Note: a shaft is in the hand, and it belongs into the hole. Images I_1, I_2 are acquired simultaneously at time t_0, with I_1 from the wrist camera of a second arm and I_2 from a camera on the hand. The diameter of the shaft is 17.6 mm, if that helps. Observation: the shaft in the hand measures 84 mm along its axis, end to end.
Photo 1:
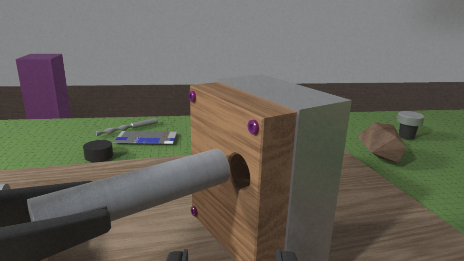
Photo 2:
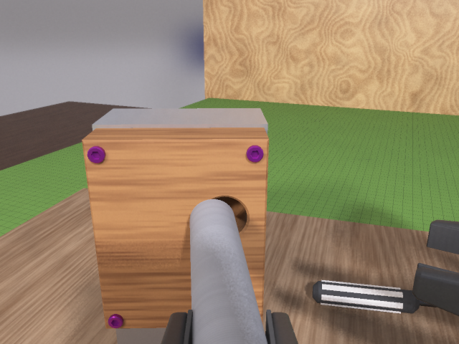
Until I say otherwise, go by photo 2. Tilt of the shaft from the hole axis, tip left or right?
left
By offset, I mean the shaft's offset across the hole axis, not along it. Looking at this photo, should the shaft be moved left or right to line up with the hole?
It should be moved right.
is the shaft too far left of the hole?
yes
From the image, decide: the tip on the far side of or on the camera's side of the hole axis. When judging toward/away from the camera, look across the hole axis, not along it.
camera's side
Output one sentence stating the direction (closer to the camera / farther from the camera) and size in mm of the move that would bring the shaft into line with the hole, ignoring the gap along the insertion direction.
Move it 3.6 mm farther from the camera.
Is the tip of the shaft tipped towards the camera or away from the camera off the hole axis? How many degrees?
0 deg
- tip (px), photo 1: (219, 165)
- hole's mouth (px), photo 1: (238, 172)
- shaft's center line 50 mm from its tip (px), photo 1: (122, 195)
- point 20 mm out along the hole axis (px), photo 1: (203, 181)
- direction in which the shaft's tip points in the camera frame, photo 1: [0.80, -0.19, 0.58]
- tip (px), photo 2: (212, 219)
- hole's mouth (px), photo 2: (224, 218)
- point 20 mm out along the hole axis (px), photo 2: (225, 242)
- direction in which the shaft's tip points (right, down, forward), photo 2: [-0.10, -0.33, 0.94]
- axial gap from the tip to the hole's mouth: 8.3 mm
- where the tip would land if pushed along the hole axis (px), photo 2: (212, 210)
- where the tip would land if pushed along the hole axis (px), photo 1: (233, 162)
